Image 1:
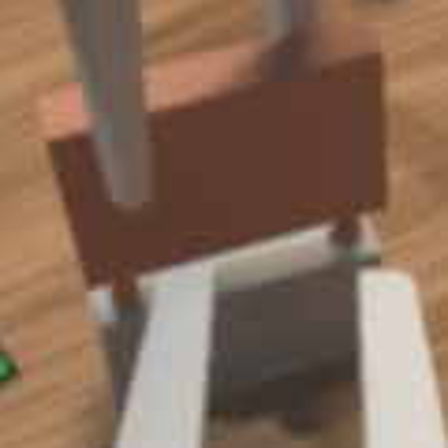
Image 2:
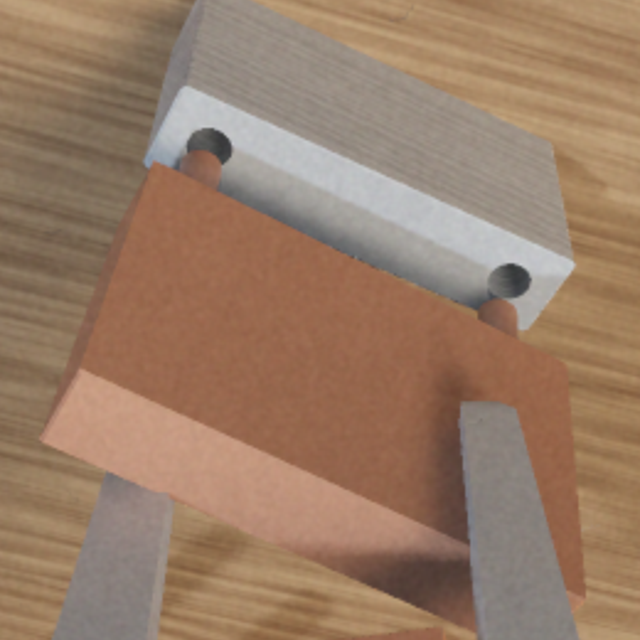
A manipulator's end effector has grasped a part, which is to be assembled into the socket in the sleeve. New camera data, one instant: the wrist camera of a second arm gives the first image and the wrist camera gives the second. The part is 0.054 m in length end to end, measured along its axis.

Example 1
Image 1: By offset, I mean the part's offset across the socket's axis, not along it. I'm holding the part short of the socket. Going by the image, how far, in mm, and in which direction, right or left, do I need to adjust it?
0.9 mm, left

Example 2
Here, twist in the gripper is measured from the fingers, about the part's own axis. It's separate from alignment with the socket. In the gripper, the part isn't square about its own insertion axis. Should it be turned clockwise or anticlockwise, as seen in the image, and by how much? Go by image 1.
anticlockwise, 27°

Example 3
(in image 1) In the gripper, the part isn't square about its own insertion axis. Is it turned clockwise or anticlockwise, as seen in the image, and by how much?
clockwise, 27°

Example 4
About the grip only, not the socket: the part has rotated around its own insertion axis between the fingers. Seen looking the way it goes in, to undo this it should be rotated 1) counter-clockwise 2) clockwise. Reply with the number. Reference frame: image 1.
1

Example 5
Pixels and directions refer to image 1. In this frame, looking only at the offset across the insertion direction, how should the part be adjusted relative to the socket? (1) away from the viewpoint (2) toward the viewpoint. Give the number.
1

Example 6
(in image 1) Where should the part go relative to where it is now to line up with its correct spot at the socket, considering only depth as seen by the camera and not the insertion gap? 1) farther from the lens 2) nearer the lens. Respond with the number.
1

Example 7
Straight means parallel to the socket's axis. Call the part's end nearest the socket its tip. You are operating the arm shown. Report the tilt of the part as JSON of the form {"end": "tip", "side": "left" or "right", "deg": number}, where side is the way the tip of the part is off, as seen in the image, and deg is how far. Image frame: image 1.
{"end": "tip", "side": "right", "deg": 3}

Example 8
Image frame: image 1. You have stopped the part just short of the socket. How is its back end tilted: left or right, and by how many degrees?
Left, 3°

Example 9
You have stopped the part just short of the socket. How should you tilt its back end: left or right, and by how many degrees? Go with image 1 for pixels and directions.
Right, 3°
